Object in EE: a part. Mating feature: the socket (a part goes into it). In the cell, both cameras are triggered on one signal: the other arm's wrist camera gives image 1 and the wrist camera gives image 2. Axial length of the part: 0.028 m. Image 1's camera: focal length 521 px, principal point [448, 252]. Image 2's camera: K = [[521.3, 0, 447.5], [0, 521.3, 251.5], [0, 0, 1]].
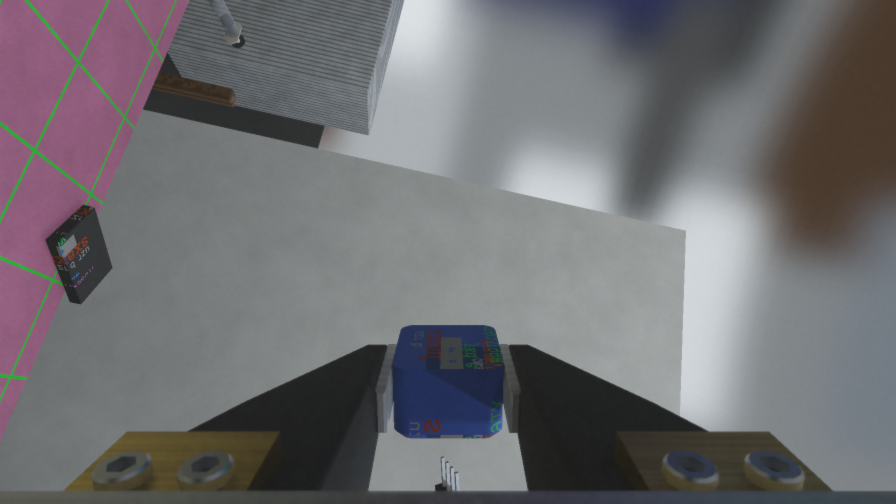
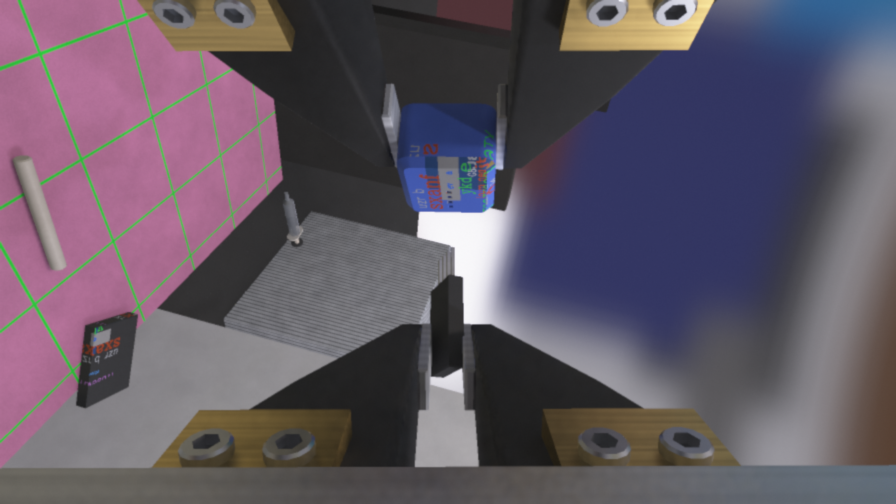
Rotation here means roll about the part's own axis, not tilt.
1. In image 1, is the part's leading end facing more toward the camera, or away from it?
Toward
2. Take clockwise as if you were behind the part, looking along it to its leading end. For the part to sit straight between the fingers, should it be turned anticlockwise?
Yes
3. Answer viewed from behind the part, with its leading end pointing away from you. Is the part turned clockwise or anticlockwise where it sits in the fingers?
Clockwise
